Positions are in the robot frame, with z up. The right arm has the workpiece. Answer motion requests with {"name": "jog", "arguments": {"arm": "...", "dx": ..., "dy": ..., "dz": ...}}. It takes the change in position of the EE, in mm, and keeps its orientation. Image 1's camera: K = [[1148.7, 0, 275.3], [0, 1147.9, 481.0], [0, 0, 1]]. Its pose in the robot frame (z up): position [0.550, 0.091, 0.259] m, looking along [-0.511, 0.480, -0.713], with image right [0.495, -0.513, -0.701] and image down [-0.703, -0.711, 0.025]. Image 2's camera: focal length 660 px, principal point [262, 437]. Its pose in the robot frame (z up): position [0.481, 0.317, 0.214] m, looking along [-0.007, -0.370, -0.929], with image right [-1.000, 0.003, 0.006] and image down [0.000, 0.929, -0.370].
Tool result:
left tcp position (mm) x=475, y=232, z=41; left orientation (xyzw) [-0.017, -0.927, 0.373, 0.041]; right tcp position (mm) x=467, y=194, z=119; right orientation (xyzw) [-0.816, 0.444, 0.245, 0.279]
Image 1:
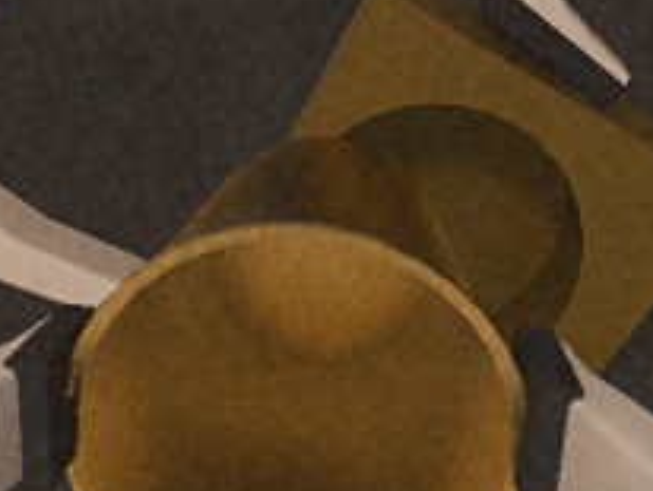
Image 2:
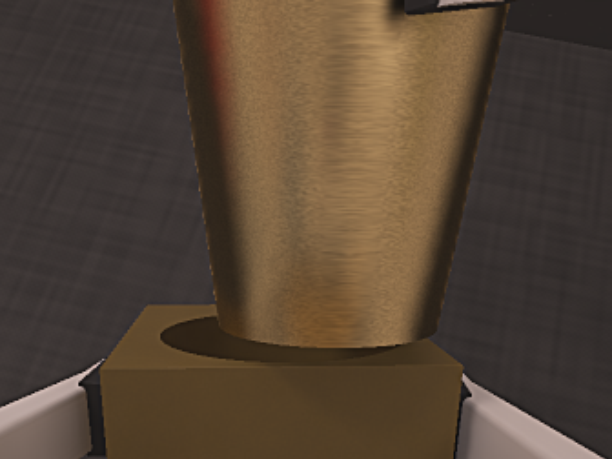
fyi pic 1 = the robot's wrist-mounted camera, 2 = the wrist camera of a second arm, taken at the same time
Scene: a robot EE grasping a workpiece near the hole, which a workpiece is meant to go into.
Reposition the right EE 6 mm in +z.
{"name": "jog", "arguments": {"arm": "right", "dx": 0, "dy": 0, "dz": 6}}
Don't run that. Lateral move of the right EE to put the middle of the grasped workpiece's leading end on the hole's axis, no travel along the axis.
{"name": "jog", "arguments": {"arm": "right", "dx": 10, "dy": -14, "dz": -15}}
